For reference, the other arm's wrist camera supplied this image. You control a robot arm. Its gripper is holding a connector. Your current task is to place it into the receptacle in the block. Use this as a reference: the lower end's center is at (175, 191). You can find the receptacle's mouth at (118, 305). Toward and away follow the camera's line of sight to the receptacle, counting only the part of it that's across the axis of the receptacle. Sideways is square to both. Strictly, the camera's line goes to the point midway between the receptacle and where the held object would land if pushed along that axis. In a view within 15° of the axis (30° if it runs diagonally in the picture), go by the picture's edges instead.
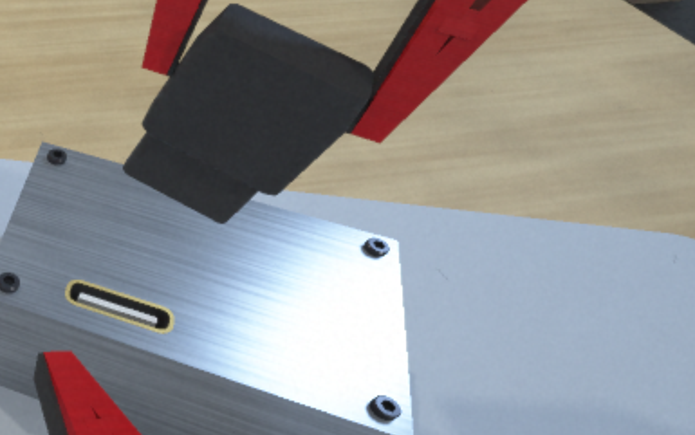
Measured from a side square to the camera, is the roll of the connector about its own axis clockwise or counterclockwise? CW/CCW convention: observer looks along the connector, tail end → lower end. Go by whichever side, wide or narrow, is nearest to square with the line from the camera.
counterclockwise
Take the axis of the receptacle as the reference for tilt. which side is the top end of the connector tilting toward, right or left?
right
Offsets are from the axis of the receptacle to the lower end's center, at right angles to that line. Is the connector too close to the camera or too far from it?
Too far
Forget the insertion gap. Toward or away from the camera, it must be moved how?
Toward the camera
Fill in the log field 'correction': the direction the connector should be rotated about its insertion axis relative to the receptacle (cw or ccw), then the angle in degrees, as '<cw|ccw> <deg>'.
ccw 7.0
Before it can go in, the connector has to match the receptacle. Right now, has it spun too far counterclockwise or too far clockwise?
clockwise
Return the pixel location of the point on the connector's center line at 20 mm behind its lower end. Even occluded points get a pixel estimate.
(242, 113)
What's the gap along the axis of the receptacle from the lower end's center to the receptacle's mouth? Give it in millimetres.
30.2 mm
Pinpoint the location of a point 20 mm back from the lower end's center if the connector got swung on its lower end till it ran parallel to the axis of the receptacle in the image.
(223, 105)
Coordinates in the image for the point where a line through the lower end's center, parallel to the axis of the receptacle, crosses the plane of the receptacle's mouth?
(123, 284)
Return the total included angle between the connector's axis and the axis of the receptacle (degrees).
9.6
